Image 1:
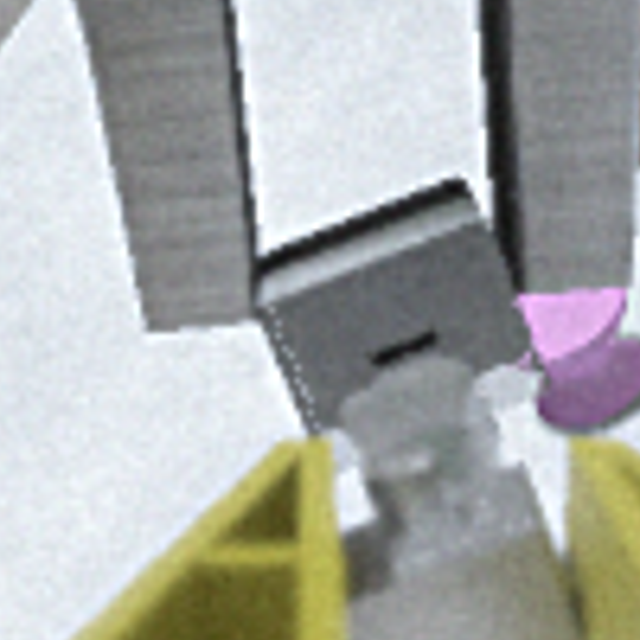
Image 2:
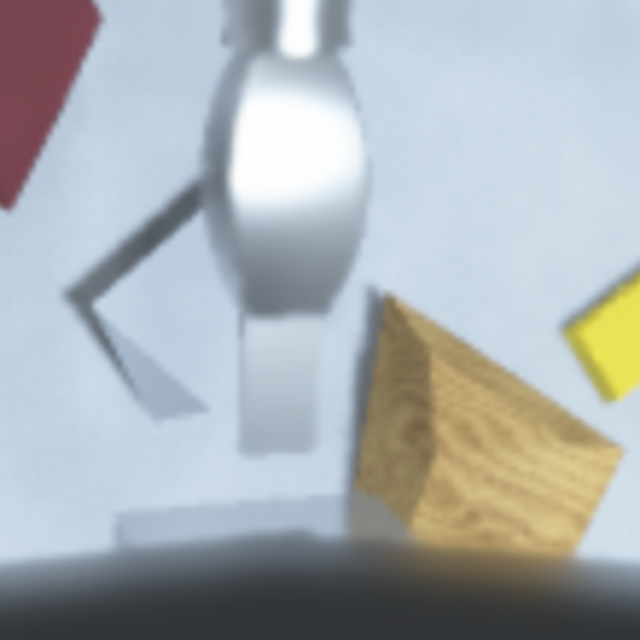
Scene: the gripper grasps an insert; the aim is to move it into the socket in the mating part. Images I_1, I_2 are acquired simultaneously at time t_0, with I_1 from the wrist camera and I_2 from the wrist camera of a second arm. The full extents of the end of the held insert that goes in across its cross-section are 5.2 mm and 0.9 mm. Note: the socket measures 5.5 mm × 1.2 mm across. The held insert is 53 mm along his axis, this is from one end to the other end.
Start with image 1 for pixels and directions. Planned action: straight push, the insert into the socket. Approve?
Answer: Yes. It's lined up and straight, so guide it straight in.

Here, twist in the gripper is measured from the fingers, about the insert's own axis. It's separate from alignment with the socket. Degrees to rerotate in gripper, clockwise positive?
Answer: +22°
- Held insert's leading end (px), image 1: x=408, y=369
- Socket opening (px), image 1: x=405, y=349
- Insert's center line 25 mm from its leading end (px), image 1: x=428, y=468
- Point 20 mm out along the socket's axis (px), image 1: x=419, y=419
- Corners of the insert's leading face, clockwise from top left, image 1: x=374, y=376, x=439, y=351, x=443, y=361, x=378, y=386
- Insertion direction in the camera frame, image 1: [0.01, -0.34, 0.94]
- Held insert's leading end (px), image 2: x=276, y=452
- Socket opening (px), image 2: x=273, y=537
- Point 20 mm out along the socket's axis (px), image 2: x=281, y=248
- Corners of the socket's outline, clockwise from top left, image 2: x=231, y=538, x=310, y=531, x=315, y=537, x=236, y=544
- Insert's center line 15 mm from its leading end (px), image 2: x=282, y=232
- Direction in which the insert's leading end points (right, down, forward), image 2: [-0.02, 0.88, 0.48]
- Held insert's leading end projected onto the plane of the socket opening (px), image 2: x=274, y=537
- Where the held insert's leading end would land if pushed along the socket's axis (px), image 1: x=404, y=349
